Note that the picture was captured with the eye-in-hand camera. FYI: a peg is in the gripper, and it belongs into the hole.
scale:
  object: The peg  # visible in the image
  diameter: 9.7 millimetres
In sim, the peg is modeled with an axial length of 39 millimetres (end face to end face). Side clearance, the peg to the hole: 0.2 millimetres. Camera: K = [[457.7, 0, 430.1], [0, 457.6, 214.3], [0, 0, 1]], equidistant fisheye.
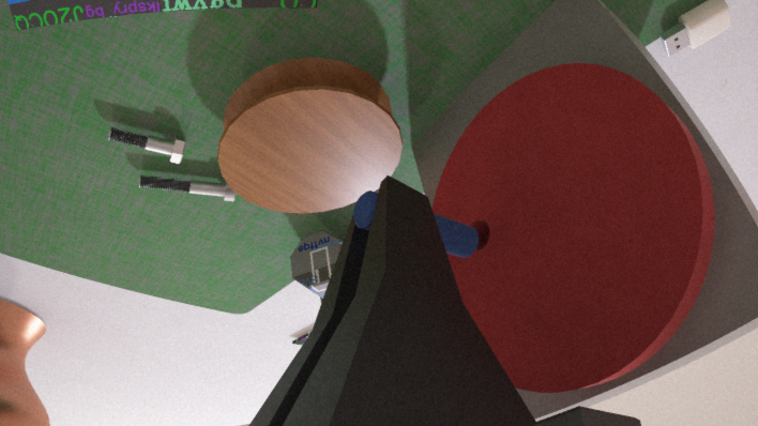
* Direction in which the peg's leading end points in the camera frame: [0.73, 0.26, 0.64]
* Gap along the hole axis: 6.9 mm
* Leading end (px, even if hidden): (468,242)
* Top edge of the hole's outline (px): (481,219)
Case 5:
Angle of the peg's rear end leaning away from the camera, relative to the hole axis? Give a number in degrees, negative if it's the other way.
-1
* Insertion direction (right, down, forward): [0.76, 0.18, 0.62]
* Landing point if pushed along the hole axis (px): (484,245)
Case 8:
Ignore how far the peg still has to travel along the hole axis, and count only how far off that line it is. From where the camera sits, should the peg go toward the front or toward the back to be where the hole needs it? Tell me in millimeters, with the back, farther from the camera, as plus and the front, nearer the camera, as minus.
+3.6 mm
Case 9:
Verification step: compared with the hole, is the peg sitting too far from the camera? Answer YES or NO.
NO
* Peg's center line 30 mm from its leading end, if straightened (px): (386,225)
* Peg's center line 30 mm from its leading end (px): (390,217)
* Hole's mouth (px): (478,235)
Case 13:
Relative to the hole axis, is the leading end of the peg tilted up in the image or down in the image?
Down
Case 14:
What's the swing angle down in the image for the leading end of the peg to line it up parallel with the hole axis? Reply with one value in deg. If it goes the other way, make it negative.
-5
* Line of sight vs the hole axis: 45°
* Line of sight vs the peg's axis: 45°
